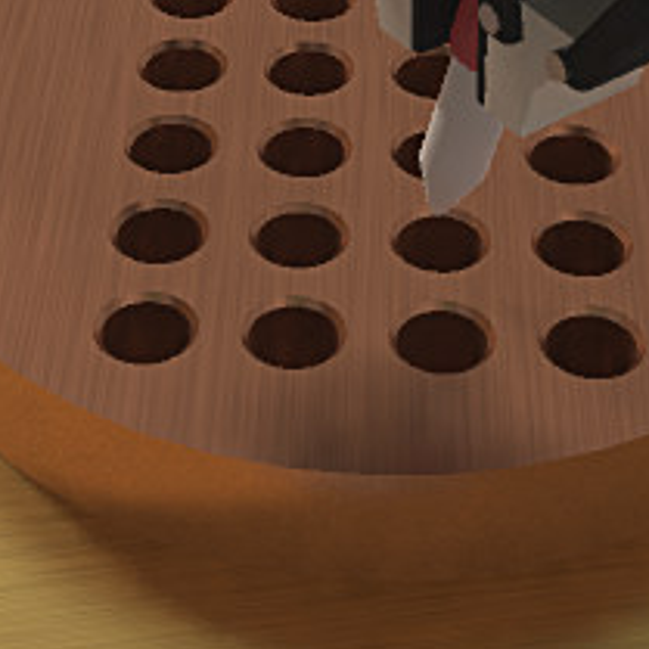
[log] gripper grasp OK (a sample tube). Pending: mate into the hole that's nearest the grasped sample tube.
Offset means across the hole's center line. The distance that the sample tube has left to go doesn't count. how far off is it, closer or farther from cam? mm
closer, 5.7 mm
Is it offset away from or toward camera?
Toward
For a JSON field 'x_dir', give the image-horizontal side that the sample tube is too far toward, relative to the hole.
left
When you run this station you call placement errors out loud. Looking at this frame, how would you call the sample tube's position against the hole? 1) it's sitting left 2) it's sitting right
1
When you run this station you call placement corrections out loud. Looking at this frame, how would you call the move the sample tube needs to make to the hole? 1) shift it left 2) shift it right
2
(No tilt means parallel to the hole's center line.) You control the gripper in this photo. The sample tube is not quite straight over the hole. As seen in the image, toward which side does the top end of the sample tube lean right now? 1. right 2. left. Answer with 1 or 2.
1
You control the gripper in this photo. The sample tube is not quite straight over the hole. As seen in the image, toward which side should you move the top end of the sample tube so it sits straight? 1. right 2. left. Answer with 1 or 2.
2
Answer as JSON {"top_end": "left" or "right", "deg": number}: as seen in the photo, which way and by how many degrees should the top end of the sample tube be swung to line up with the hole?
{"top_end": "left", "deg": 11}
